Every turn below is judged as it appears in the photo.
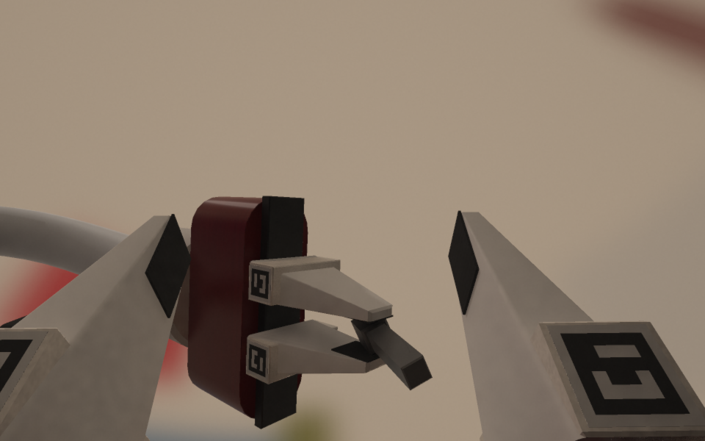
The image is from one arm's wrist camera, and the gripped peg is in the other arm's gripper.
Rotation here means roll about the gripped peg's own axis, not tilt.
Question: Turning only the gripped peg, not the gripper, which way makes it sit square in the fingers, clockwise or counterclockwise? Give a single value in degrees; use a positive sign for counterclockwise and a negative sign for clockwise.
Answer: -27
